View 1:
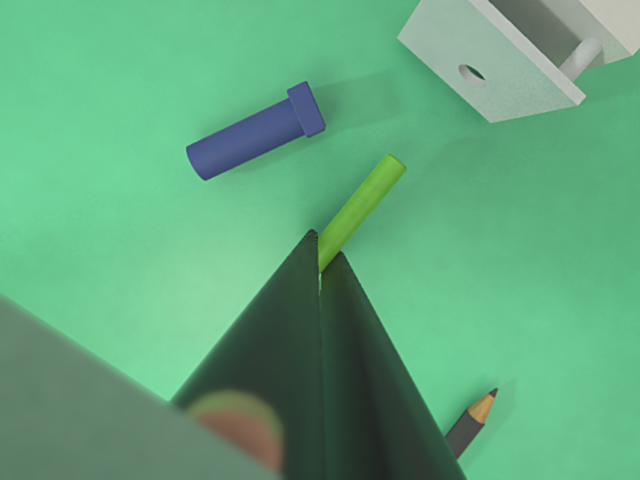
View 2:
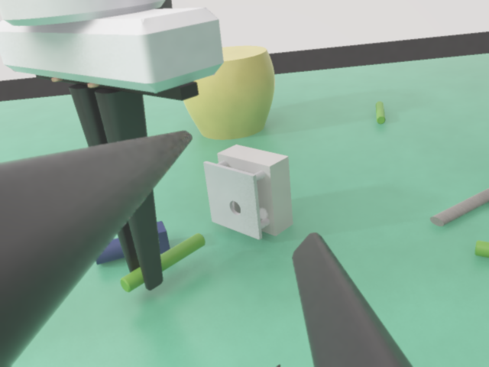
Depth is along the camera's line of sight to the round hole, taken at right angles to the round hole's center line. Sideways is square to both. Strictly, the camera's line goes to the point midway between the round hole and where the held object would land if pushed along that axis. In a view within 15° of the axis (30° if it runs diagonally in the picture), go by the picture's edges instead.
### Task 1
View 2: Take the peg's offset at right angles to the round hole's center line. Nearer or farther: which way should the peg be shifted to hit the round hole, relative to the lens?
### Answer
Nearer

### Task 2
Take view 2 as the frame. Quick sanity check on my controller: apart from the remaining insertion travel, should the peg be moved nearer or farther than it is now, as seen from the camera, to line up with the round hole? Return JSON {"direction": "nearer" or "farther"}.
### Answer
{"direction": "nearer"}

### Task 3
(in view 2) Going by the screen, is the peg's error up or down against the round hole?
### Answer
The error is down on the screen.

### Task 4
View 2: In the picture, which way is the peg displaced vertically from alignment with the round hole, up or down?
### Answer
Down
